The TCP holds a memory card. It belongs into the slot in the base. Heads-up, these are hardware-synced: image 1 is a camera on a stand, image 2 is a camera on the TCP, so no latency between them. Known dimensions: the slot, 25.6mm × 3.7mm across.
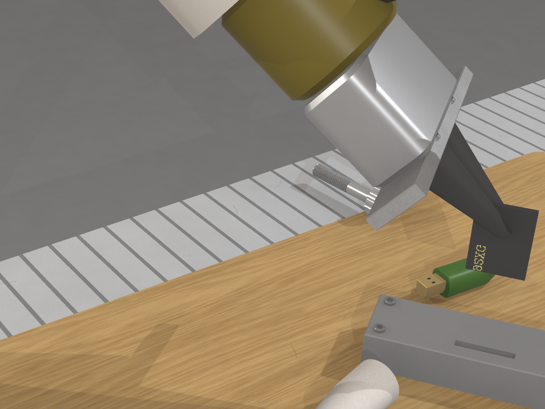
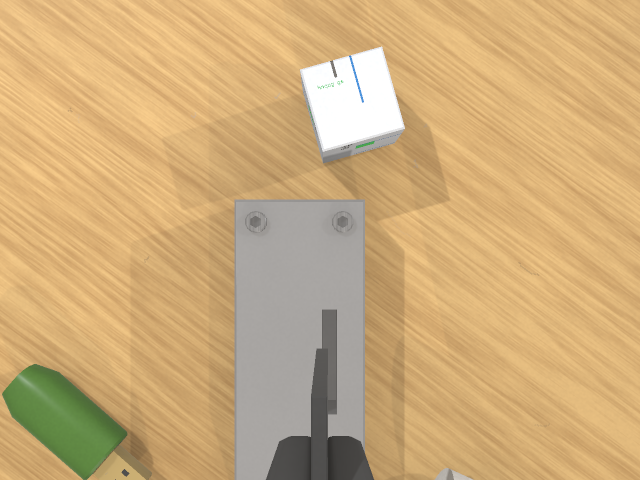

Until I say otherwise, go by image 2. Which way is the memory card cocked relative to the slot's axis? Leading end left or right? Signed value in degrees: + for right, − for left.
0
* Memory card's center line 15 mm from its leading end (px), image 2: (321, 443)

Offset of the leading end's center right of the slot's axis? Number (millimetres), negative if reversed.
-2

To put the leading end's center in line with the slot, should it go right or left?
Right
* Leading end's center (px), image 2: (322, 414)
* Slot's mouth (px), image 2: (329, 361)
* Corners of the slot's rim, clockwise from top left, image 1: (455, 339), (515, 353), (514, 359), (454, 345)
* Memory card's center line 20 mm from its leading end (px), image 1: (502, 231)
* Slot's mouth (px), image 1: (484, 349)
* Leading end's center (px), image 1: (495, 273)

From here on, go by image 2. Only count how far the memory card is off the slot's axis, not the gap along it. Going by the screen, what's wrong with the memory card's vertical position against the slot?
It's low

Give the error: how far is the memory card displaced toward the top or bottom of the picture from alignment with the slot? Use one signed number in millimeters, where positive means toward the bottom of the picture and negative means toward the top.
+2 mm
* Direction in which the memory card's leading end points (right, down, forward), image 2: [0.02, -0.01, 1.00]
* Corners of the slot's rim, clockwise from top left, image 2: (322, 309), (337, 309), (337, 414), (322, 414)
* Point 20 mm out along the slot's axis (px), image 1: (492, 311)
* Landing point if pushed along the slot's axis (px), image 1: (481, 346)
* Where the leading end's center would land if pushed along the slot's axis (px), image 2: (322, 369)
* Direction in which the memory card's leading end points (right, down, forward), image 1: [-0.04, 0.87, 0.50]
